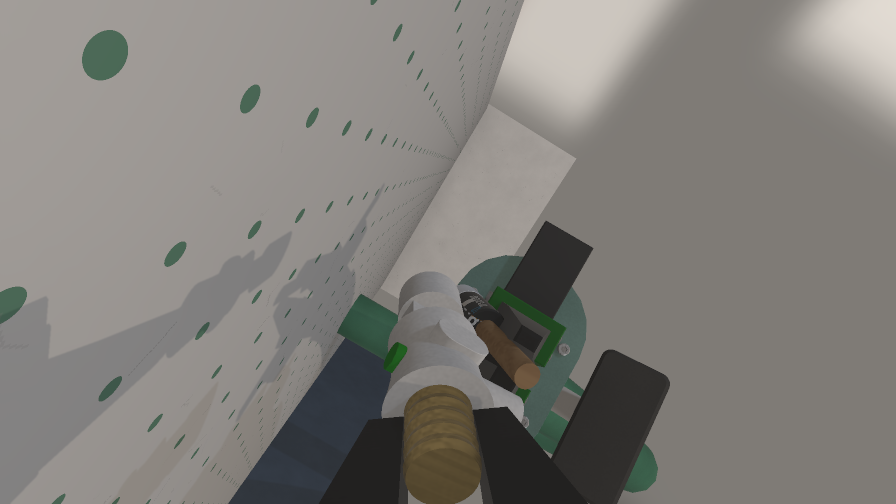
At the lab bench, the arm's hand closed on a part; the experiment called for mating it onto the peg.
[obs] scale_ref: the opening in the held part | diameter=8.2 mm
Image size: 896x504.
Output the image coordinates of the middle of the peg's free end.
(527, 376)

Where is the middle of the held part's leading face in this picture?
(429, 298)

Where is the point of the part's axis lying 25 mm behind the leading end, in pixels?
(434, 357)

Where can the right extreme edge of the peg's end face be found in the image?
(540, 374)

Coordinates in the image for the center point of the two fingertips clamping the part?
(439, 427)

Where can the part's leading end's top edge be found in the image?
(429, 270)

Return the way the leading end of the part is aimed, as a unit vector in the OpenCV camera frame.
[-0.07, -0.35, 0.93]

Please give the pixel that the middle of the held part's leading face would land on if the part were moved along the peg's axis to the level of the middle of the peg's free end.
(427, 296)

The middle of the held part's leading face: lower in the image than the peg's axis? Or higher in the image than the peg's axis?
Higher

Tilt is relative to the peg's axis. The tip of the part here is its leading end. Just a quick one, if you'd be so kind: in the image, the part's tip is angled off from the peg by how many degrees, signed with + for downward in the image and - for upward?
-9°

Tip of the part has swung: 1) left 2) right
2

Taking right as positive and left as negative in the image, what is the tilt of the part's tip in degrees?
10°
